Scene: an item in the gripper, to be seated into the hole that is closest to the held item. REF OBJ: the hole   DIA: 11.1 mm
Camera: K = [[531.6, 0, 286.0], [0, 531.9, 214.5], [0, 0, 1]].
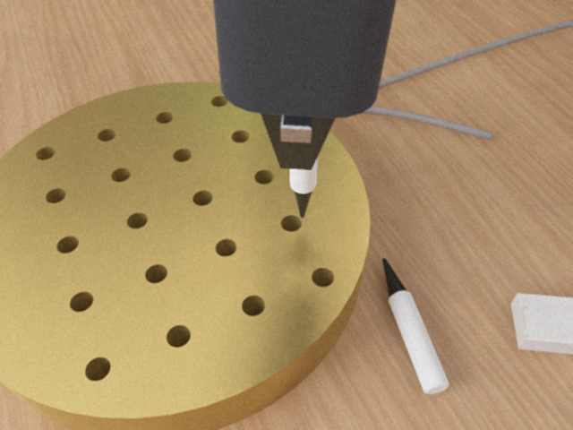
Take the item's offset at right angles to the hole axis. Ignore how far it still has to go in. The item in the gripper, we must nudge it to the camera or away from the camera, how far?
Away from the camera, 2.3 mm.
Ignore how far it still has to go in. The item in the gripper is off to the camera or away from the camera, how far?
To the camera, 2.3 mm.
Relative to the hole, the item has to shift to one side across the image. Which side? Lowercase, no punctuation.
left
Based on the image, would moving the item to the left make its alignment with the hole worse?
No
